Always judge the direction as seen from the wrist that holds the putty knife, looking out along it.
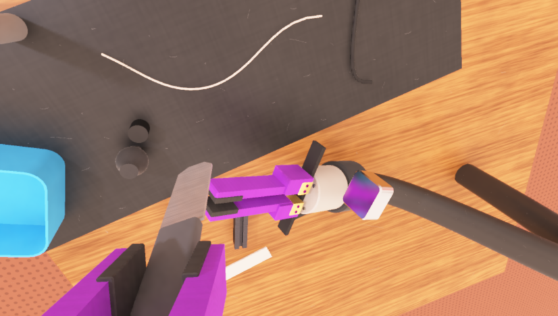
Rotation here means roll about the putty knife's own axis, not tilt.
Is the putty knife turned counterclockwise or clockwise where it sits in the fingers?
counterclockwise
